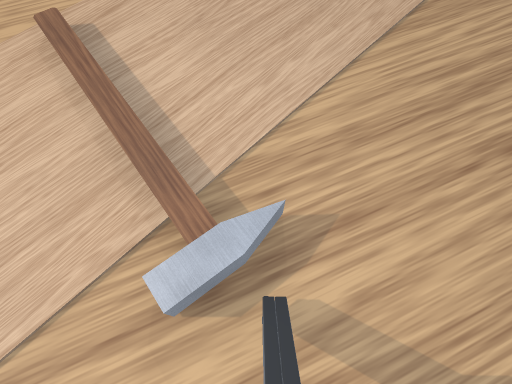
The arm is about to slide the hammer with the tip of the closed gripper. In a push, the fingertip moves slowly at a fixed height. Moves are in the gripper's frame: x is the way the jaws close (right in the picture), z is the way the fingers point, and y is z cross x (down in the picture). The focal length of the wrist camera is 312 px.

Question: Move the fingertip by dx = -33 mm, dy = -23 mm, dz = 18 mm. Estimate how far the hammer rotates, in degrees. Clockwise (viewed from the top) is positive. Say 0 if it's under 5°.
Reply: 0

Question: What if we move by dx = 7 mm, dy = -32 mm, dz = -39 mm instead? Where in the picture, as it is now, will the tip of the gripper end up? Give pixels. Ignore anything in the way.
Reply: (300, 294)

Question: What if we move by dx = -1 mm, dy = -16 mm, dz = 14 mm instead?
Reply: (271, 268)

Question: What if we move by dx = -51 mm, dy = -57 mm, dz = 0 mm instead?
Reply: (172, 203)

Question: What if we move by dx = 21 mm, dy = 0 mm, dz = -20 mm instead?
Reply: (322, 334)
